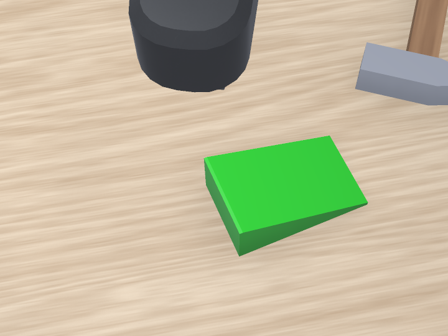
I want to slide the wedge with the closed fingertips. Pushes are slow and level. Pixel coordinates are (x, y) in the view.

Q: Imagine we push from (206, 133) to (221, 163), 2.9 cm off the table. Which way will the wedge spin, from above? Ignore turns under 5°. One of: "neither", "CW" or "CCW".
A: CCW

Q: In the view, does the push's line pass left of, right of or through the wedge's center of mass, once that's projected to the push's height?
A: Left of it

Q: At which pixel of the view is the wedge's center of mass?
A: (269, 193)
